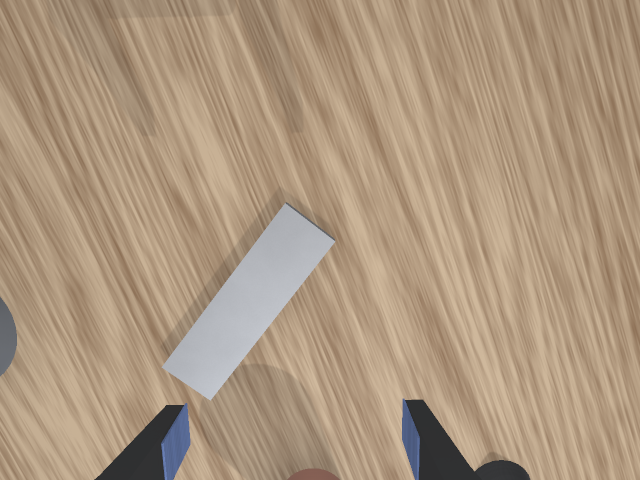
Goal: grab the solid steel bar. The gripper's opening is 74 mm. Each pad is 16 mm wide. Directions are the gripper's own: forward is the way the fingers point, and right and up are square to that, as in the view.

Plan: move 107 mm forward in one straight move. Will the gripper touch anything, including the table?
No
